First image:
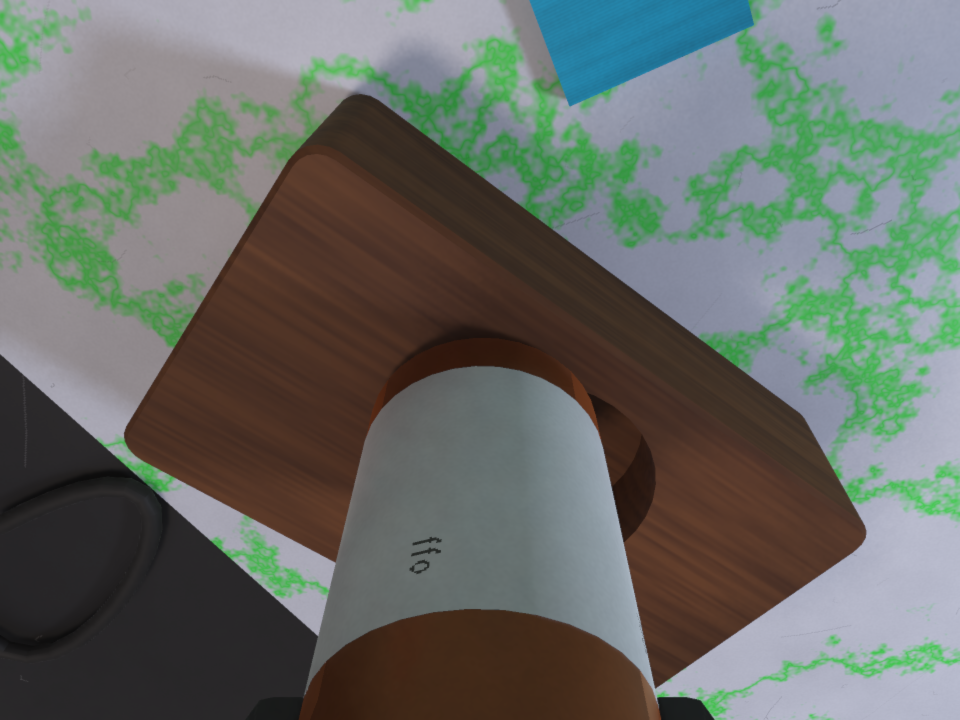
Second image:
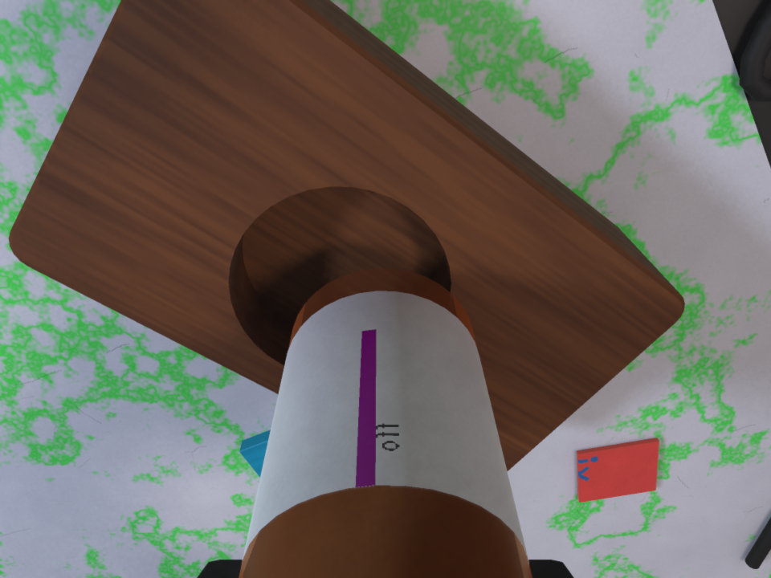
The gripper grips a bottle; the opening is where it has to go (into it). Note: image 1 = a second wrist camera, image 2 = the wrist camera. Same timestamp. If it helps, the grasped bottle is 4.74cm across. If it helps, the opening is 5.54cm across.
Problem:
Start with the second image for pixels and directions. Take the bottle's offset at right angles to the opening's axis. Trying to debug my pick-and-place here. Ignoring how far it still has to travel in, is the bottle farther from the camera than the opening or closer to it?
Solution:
Farther

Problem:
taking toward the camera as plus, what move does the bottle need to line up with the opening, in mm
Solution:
+15.6 mm

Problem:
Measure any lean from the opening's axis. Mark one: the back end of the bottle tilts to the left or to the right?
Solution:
left

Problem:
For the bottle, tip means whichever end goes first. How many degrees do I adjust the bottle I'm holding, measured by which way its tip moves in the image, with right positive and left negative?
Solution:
-2°

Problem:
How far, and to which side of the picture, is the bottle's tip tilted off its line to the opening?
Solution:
2° to the right

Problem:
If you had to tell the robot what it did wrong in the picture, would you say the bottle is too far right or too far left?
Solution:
I'd say it's too far right.

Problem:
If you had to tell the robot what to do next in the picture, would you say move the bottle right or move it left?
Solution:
I'd say move it left.

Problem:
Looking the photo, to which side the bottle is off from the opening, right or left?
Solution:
Right
